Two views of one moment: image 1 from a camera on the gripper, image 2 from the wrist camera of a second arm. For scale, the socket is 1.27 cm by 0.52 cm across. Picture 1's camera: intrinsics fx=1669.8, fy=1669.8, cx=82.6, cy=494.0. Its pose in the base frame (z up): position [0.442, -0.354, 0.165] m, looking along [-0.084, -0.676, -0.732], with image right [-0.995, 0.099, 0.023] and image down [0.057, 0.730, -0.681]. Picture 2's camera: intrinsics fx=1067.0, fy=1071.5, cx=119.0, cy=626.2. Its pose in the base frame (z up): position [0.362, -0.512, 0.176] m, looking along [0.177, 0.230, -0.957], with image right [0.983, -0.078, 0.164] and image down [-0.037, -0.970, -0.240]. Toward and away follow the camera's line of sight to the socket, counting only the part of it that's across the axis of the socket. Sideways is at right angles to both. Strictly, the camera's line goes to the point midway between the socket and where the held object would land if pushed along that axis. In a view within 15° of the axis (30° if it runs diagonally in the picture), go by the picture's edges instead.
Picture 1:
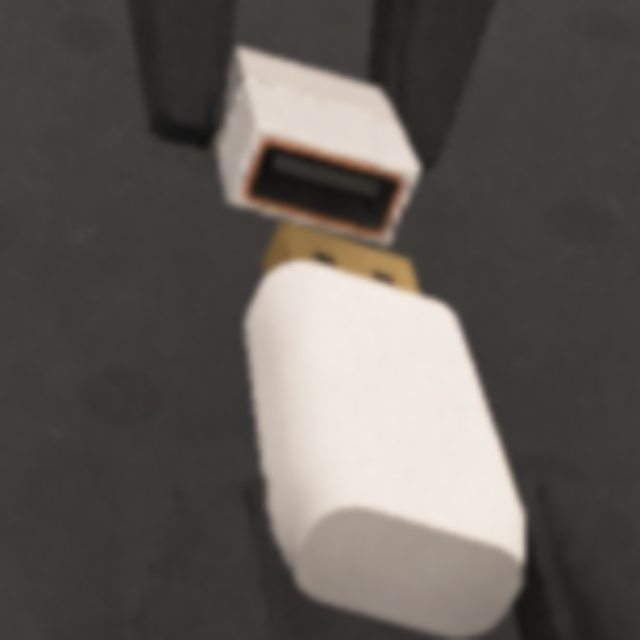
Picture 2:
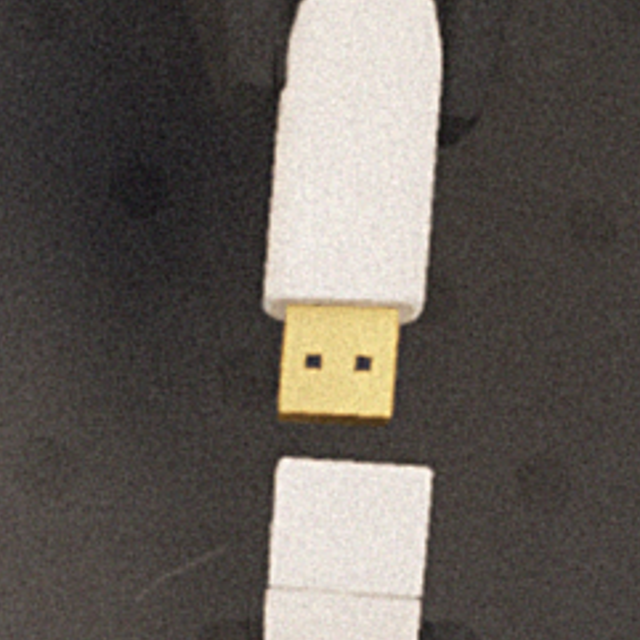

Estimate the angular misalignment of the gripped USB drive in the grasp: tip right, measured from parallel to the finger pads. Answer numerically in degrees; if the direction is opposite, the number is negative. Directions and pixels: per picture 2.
-1
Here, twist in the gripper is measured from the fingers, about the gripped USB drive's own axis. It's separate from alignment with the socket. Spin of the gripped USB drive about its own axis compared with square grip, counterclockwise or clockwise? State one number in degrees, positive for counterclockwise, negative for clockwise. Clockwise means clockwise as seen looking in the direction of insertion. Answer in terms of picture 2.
-18
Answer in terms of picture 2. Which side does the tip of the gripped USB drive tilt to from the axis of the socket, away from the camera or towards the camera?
towards
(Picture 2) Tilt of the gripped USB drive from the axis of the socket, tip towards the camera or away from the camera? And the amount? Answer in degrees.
towards, 3 degrees
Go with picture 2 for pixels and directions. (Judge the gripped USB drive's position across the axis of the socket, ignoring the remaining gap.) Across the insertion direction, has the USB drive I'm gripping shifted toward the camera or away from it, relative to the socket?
It has shifted away from the camera.
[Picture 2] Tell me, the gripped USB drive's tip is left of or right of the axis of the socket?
left
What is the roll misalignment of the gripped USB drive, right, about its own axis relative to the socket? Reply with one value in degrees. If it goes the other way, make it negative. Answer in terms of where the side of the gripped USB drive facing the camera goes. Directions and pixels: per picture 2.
-2
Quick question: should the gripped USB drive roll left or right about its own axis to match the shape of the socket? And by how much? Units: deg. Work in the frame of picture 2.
right, 2 degrees
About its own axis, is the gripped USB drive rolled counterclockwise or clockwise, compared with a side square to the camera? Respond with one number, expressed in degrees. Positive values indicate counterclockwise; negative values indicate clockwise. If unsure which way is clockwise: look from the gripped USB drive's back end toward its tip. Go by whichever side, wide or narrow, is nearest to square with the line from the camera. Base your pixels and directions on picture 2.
2
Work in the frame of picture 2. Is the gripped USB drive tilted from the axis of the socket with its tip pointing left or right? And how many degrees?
0 degrees
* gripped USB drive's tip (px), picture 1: (336, 261)
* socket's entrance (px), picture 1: (323, 188)
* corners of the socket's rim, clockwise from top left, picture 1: (265, 140), (402, 180), (380, 233), (245, 195)
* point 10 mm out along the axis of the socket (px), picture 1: (337, 230)
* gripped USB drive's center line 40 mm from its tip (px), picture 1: (397, 526)
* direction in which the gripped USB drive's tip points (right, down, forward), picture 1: [0.02, -0.56, 0.83]
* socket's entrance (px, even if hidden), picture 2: (351, 467)
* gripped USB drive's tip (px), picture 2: (332, 419)
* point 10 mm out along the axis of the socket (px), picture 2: (359, 372)
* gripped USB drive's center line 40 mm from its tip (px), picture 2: (361, 61)
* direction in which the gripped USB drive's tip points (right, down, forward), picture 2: [-0.08, 1.00, -0.03]
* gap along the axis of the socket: 5.6 mm
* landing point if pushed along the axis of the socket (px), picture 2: (328, 471)
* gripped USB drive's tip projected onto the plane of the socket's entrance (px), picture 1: (328, 237)
